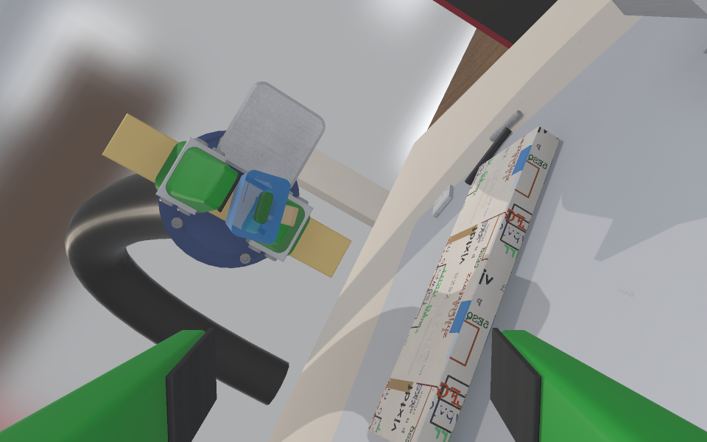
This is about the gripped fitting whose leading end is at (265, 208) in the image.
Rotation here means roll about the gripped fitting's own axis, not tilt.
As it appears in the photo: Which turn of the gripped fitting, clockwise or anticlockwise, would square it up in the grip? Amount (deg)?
clockwise, 14 degrees

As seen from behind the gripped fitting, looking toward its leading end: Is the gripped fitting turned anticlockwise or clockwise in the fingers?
clockwise

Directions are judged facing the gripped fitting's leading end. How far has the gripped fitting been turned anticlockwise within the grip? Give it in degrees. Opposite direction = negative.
14

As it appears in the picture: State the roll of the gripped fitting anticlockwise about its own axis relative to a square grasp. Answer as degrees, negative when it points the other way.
14
